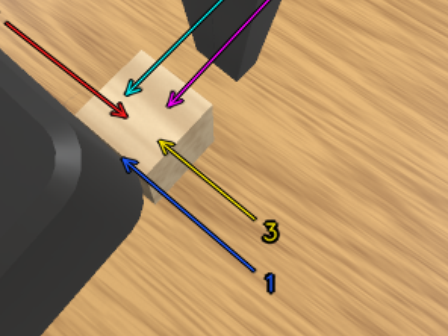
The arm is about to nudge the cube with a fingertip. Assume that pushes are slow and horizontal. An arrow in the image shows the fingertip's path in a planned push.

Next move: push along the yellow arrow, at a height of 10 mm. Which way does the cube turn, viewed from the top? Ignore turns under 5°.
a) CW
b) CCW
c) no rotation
c
